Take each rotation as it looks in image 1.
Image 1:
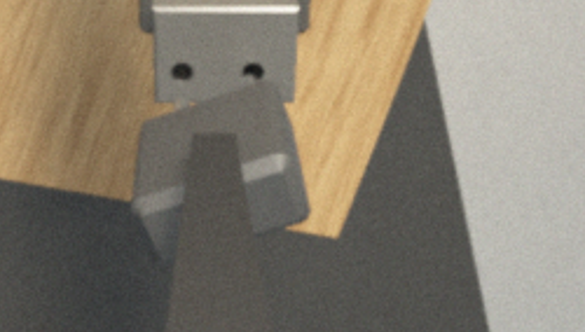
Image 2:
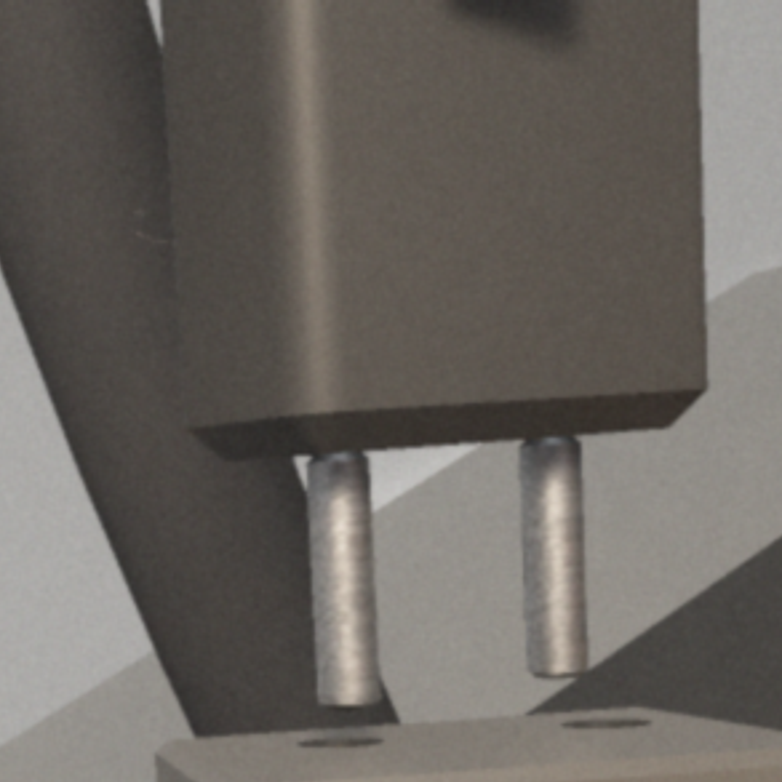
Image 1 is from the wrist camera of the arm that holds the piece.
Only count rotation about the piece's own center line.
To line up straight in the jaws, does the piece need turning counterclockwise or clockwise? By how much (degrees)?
Clockwise, 20°
